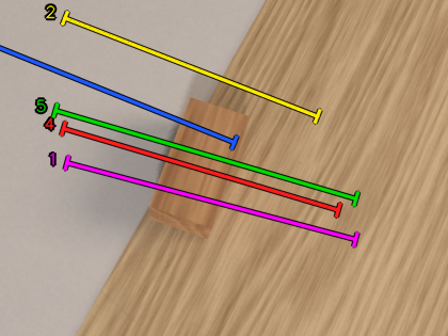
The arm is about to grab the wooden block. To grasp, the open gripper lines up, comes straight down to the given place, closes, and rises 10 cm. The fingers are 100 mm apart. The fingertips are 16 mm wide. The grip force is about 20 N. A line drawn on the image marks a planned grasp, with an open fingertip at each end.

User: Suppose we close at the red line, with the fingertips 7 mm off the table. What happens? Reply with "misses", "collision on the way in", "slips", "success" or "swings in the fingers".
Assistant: success
